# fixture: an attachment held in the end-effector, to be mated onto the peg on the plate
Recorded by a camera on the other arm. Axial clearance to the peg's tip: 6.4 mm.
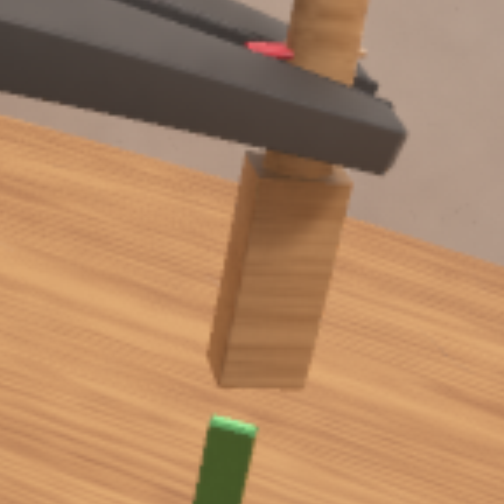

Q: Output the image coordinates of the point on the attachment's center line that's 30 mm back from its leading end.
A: [309, 112]

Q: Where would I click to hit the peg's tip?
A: [234, 422]

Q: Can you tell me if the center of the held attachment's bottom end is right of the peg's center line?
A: Yes

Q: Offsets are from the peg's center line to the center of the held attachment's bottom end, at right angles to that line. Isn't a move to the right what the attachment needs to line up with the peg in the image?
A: No

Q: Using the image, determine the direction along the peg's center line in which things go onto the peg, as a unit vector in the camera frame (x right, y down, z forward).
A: [-0.06, 0.81, 0.58]

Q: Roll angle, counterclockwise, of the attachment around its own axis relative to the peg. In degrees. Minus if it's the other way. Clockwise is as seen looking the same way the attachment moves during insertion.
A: 26

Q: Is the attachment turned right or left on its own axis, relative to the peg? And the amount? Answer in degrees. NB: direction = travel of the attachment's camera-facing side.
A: Right, 26°

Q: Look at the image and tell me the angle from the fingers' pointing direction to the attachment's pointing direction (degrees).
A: 76°

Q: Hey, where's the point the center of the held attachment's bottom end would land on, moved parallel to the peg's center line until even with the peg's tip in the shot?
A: [244, 423]

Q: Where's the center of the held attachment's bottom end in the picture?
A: [254, 373]

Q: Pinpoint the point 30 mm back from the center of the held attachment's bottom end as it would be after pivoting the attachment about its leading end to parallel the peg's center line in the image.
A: [304, 110]

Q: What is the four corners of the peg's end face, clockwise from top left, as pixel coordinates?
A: [215, 415], [254, 425], [252, 429], [213, 419]

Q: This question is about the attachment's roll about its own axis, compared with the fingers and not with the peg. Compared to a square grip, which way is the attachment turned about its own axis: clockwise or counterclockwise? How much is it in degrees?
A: Counterclockwise, 4°
